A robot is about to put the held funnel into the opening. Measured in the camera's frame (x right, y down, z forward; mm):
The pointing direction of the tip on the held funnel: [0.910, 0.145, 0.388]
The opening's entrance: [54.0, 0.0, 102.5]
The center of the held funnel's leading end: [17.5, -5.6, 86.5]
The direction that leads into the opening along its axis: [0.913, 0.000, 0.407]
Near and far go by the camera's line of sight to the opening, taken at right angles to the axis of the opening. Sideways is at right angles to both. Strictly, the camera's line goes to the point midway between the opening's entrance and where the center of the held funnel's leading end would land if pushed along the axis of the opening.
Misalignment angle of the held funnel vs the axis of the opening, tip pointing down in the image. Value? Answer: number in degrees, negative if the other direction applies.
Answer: +8
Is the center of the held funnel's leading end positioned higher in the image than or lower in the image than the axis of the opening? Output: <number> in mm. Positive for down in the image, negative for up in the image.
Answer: -6
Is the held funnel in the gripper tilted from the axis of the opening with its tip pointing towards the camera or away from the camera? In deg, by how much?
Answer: 1° towards
